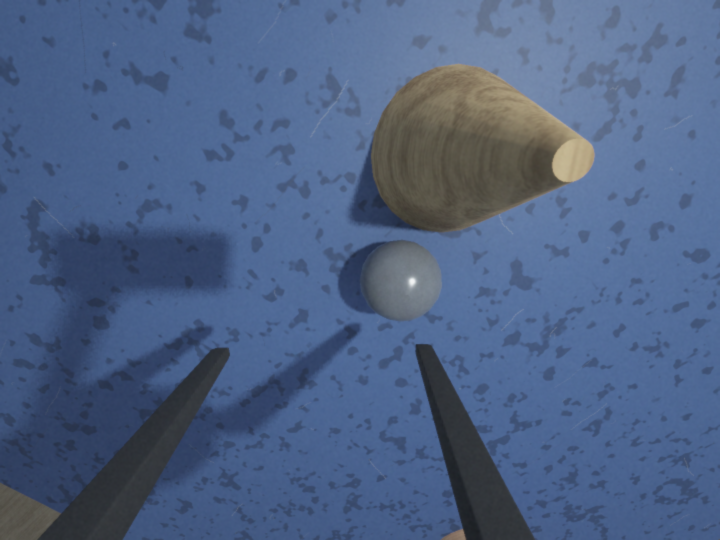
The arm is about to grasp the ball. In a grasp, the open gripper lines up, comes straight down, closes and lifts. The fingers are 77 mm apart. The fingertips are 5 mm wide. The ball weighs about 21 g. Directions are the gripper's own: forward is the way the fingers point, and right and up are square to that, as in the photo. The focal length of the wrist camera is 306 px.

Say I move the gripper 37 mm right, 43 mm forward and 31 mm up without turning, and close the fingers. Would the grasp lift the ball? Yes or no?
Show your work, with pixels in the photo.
Open fingertips: [324, 248] and [476, 245]
Their height above the table: 14 mm
Way in: clear.
The fingers overlap it by 22 mm from their tips.
They meet a corner or a slope.
That's too steep for friction to hold.
Answer: No

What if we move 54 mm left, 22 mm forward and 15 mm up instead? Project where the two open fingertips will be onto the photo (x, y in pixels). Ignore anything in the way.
[126, 296] and [291, 293]
